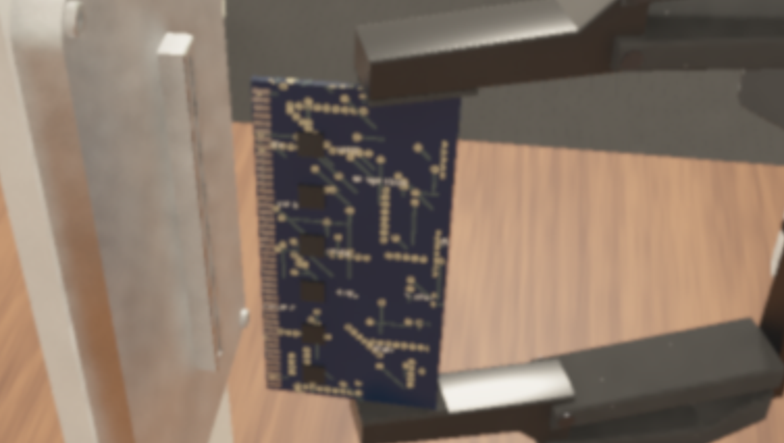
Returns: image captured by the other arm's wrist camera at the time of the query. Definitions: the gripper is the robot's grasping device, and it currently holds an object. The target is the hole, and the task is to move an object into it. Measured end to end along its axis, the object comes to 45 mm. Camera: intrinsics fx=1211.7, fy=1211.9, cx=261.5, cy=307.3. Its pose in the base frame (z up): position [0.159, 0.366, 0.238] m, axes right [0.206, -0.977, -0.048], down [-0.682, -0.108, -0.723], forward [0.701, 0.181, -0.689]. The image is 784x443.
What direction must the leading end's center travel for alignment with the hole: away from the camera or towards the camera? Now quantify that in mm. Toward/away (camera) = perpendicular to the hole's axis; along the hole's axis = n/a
5.8 mm away
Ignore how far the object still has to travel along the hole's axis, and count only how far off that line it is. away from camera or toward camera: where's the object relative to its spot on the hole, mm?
toward camera, 5.8 mm
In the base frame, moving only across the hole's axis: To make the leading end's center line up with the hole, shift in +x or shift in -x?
+x
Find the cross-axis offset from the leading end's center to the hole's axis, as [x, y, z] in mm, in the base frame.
[7.8, 0.0, 0.2]
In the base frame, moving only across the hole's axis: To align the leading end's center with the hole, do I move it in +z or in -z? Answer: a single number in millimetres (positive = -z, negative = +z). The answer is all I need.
-0.2
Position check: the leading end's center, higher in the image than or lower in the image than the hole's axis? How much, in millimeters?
5.3 mm lower
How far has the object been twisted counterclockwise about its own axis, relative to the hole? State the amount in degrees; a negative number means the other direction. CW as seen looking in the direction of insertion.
-3
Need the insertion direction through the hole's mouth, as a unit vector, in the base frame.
[0.00, 1.00, 0.00]
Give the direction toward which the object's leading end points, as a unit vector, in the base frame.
[0.00, 1.00, 0.00]
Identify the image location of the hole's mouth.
x=206, y=221
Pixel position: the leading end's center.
x=259, y=248
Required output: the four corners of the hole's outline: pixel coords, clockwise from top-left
x=192, y=62, x=220, y=345, x=219, y=350, x=189, y=67
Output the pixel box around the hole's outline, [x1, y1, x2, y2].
[189, 62, 220, 350]
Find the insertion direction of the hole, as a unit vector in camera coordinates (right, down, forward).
[-0.98, -0.11, 0.18]
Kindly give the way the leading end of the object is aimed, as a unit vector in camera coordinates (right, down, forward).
[-0.98, -0.11, 0.18]
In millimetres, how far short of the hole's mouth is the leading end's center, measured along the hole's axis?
14.8 mm
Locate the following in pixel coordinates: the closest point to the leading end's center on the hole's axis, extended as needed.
x=266, y=227
